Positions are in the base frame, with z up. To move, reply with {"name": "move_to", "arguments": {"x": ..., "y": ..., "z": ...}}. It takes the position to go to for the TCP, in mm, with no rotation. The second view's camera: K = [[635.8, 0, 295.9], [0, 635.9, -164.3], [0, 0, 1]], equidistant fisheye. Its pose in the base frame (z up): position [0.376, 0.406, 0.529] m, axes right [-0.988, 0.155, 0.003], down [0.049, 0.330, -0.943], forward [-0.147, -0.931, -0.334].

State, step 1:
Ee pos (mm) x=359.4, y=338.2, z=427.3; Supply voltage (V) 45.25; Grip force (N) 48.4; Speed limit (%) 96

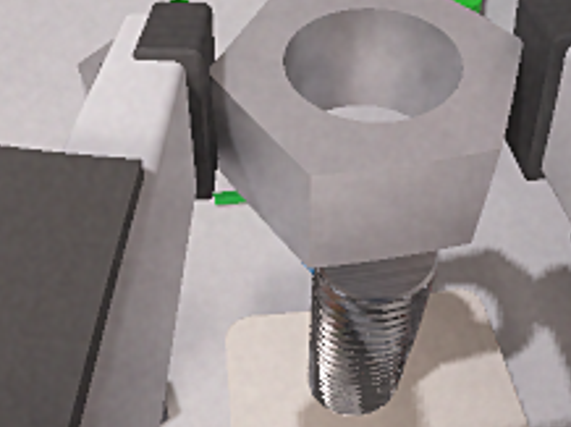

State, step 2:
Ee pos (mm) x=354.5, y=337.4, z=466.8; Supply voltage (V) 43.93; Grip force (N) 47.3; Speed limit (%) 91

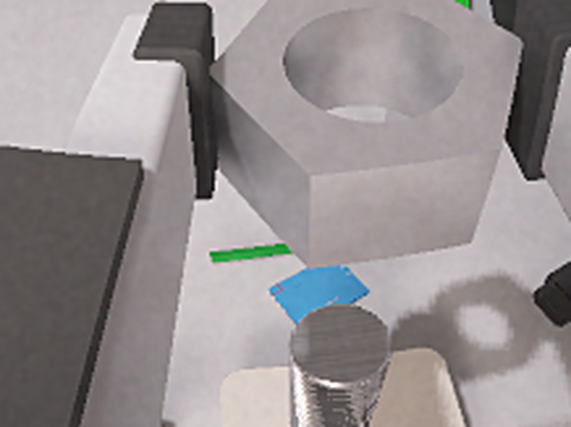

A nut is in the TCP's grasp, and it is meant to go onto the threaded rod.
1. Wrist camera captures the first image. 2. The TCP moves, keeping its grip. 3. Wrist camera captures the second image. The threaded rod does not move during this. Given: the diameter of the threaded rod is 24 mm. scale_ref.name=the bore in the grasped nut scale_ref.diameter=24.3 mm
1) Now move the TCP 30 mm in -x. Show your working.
Now at x=354.5, y=337.4, z=466.8
Move by x=-30.0, y=0.0, z=0.0
x: 354.5 - 30.0 = 324.5
y: 337.4 + 0.0 = 337.4
z: 466.8 + 0.0 = 466.8
Answer: {"name": "move_to", "arguments": {"x": 324.5, "y": 337.4, "z": 466.8}}
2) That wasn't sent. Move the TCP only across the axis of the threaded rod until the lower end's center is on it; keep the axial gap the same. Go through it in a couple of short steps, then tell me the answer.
Now at x=354.5, y=337.4, z=466.8
Move by x=0.0, y=0.1, z=0.0
x: 354.5 + 0.0 = 354.5
y: 337.4 + 0.1 = 337.5
z: 466.8 + 0.0 = 466.8
Answer: {"name": "move_to", "arguments": {"x": 354.5, "y": 337.5, "z": 466.8}}
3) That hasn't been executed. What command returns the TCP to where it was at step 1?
{"name": "move_to", "arguments": {"x": 359.4, "y": 338.2, "z": 427.3}}
